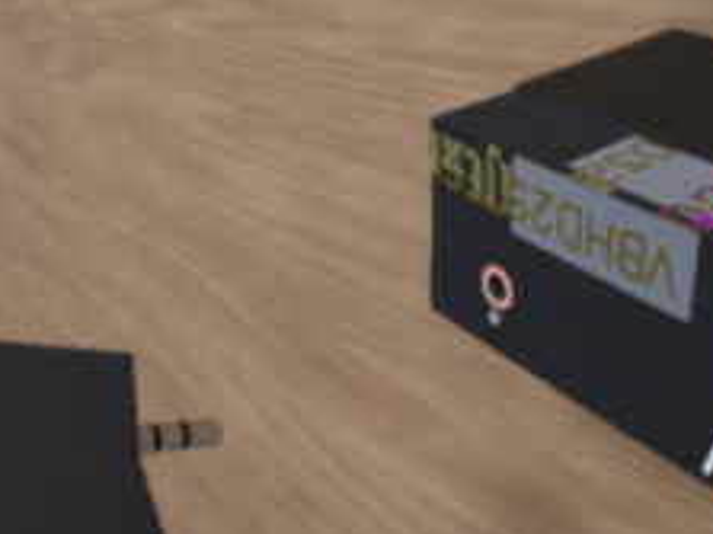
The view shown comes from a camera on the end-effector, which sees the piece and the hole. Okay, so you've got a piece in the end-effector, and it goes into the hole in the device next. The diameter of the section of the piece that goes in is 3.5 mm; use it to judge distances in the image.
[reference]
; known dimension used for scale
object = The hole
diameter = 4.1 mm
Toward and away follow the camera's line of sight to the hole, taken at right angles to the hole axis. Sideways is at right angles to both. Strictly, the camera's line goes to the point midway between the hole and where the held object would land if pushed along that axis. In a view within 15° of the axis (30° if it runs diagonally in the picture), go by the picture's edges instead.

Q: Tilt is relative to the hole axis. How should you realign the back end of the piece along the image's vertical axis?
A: Tilt it down
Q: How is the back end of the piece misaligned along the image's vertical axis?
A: Tilted up
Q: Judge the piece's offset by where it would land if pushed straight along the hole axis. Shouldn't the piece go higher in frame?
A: Yes
